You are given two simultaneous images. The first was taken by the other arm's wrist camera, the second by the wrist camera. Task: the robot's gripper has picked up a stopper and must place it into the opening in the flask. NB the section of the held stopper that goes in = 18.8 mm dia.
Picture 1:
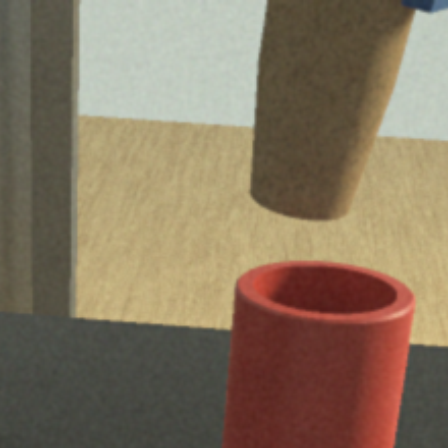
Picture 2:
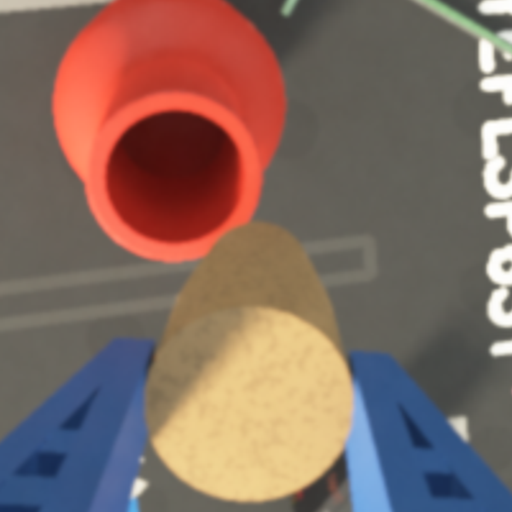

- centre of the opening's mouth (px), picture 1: (325, 288)
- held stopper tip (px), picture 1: (299, 200)
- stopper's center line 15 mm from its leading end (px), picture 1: (321, 94)
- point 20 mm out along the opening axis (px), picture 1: (342, 137)
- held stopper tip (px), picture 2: (256, 272)
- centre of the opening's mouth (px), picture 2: (175, 177)
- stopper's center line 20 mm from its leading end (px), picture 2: (253, 335)
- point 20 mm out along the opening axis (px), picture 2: (177, 222)
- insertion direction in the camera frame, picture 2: [-0.14, -0.21, 0.97]
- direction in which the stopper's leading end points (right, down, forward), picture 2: [-0.01, -0.18, 0.98]
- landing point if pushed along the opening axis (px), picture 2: (251, 253)
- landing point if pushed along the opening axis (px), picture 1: (294, 252)
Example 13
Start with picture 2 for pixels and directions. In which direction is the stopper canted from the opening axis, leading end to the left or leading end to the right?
right
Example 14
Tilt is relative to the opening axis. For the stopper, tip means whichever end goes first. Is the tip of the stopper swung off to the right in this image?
Yes.
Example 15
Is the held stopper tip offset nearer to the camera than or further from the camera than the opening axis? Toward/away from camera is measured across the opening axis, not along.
further
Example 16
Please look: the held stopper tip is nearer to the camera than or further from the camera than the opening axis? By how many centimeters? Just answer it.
further, 1.33 cm
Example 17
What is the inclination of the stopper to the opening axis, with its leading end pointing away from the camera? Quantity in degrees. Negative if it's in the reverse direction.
2
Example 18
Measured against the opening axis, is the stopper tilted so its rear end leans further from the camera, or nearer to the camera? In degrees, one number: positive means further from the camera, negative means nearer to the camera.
-2
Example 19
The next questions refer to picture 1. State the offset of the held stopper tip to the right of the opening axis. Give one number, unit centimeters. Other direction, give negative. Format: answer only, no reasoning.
-0.49
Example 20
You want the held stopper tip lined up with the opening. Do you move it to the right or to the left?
right
